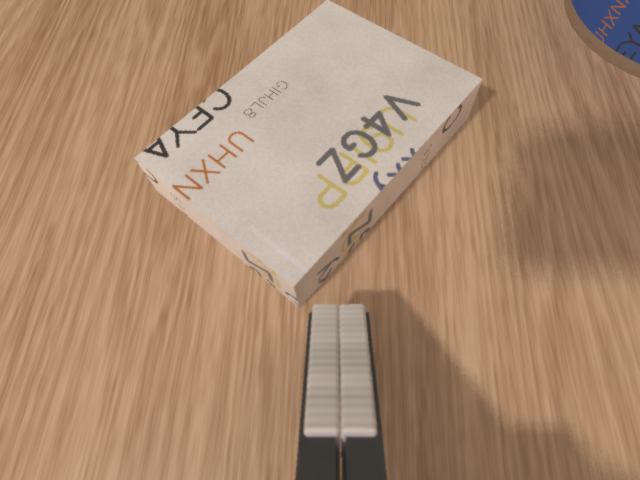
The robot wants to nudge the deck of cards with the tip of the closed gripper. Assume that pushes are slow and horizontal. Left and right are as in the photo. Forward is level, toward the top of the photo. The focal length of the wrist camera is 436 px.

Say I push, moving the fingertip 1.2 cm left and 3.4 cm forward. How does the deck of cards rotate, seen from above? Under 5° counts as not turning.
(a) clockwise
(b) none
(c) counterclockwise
a
